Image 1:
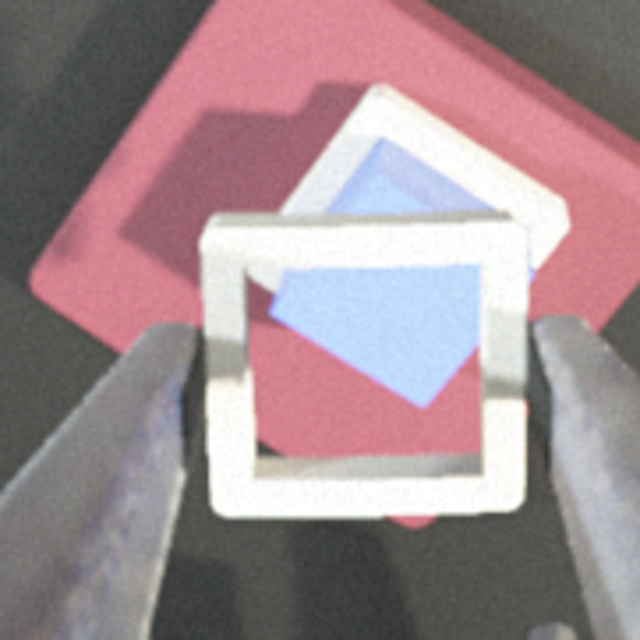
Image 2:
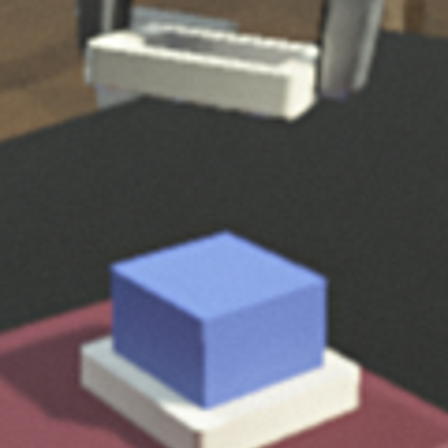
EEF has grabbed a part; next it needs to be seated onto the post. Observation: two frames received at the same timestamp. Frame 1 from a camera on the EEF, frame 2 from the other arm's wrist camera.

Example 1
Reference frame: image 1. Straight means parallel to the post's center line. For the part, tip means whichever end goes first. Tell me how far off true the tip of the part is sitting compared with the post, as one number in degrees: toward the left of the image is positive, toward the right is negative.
4°
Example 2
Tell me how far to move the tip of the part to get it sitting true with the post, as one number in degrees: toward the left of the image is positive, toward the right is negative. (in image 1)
-4°
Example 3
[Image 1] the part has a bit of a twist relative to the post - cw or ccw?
ccw
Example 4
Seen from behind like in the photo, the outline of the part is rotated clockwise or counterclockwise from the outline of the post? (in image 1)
counterclockwise
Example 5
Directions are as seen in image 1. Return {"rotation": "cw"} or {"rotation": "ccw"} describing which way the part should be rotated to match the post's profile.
{"rotation": "cw"}
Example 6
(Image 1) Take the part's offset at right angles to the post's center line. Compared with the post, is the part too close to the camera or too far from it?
Too close
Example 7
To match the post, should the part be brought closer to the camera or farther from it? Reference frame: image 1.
Farther
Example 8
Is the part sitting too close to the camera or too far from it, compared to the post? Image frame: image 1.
Too close
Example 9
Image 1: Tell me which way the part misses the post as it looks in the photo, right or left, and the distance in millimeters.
Left, 3.0 millimeters
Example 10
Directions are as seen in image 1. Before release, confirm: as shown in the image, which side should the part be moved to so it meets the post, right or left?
Right
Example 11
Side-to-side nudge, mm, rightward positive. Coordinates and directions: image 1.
3.0 mm
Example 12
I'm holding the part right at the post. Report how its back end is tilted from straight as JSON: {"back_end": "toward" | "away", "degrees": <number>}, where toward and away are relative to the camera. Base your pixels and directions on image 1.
{"back_end": "toward", "degrees": 7}
